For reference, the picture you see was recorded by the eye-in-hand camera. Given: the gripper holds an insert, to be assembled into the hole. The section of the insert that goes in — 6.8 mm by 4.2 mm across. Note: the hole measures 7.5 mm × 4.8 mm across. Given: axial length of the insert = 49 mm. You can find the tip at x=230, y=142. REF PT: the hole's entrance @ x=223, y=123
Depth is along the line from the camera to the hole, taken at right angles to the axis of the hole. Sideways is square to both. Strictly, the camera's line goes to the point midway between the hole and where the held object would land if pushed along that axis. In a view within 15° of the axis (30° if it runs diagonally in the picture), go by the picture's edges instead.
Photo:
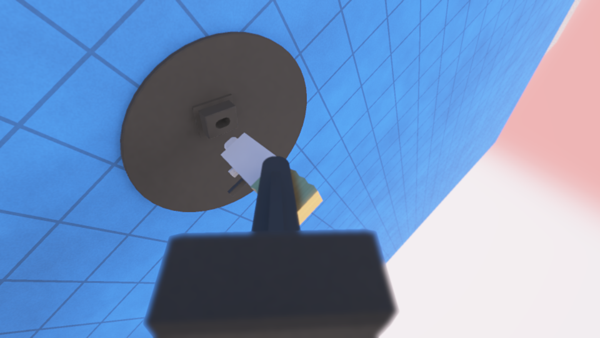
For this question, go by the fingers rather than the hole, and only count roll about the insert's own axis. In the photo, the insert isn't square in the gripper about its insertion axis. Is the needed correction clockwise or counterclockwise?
Clockwise
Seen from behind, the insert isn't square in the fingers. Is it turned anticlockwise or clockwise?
anticlockwise
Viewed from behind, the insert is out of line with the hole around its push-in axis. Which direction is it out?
Counterclockwise
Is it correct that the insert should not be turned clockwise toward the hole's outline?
No
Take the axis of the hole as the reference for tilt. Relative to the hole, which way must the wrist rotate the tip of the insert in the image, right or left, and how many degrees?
Right, 3 degrees
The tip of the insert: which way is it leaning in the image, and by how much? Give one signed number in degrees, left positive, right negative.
3°
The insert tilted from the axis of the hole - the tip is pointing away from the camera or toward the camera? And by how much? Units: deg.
away, 1 degree
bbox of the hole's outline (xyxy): [215, 117, 230, 128]
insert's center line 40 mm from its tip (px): x=289, y=195
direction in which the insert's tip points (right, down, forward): [-0.67, -0.53, 0.52]
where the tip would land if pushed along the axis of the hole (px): x=217, y=130
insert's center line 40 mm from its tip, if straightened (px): x=286, y=200
